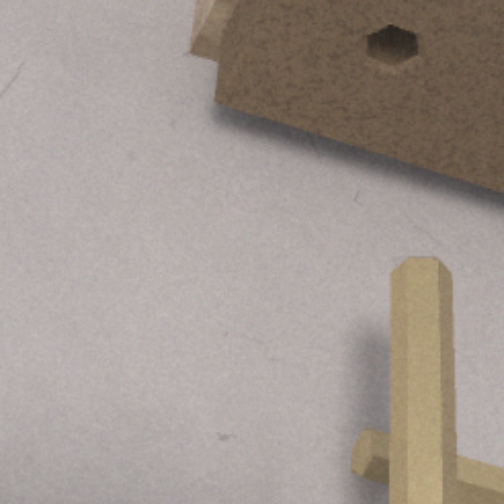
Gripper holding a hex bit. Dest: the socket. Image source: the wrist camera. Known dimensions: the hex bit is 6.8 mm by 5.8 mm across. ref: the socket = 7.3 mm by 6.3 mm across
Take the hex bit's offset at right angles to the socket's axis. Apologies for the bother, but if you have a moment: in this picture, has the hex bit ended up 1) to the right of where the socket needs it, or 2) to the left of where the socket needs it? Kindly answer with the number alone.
1
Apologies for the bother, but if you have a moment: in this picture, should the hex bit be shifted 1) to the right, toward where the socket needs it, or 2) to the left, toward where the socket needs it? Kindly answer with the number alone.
2
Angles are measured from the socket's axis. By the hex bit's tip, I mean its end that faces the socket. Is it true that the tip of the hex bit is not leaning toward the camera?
No
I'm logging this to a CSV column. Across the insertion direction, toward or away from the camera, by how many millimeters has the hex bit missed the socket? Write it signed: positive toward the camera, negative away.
-4.0
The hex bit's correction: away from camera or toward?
Toward the camera.
